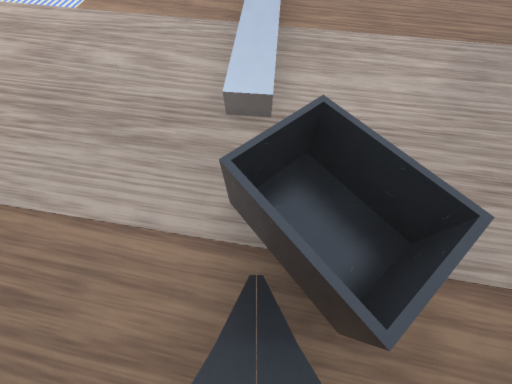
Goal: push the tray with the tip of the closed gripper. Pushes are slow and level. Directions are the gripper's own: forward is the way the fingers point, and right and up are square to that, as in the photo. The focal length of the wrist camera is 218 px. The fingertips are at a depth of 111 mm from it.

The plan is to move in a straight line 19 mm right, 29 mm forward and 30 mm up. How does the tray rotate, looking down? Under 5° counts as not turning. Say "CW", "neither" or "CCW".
CW
